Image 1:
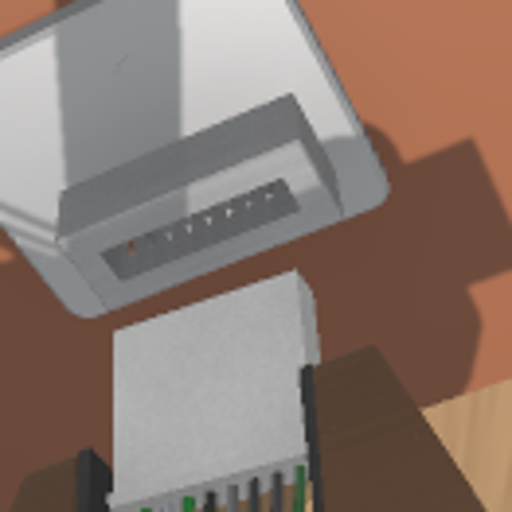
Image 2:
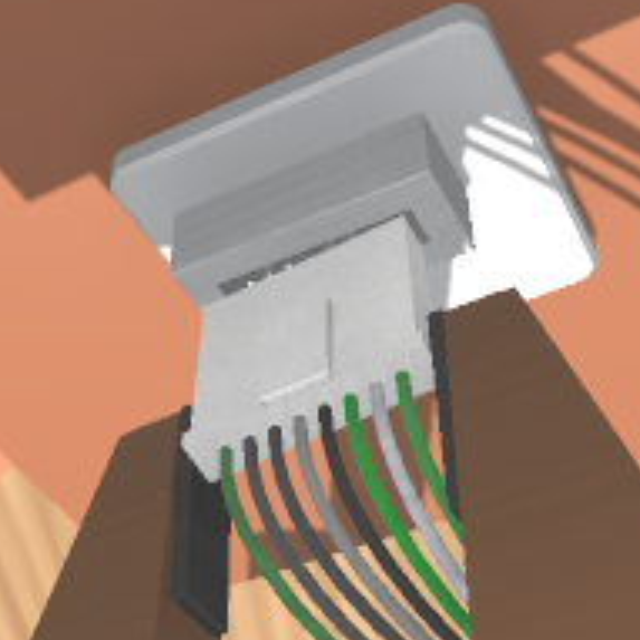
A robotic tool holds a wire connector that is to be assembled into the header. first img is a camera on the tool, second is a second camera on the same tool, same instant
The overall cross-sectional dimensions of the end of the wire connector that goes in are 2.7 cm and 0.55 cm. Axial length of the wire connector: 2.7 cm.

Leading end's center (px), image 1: (211, 310)
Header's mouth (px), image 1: (199, 231)
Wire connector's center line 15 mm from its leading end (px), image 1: (216, 405)
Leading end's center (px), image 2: (312, 278)
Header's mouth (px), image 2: (321, 263)
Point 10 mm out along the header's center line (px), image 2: (323, 318)
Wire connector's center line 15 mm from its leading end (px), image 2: (312, 348)
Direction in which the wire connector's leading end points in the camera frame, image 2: [0.02, -0.58, 0.81]
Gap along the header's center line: 9.2 mm
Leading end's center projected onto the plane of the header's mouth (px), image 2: (310, 227)
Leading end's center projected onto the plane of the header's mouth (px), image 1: (209, 266)

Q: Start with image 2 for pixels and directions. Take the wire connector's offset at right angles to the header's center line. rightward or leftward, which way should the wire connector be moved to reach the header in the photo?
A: rightward

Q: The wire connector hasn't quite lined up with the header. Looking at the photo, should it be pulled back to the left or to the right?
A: It should be pulled back to the right.

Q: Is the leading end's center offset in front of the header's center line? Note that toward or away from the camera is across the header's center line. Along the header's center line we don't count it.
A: Yes

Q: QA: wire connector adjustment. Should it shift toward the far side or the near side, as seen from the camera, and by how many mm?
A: Far side, 6.3 mm

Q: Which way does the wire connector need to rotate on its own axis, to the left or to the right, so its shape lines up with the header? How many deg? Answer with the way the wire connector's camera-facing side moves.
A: Right, 1 degree

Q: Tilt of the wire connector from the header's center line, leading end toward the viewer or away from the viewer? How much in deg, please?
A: Away, 12 degrees

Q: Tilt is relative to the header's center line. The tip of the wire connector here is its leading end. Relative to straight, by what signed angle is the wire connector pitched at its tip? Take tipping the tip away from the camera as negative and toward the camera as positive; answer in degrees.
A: -12°

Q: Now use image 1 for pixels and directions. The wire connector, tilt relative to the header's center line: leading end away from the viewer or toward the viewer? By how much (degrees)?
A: Toward, 12 degrees

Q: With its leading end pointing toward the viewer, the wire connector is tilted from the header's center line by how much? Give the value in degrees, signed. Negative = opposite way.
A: 12
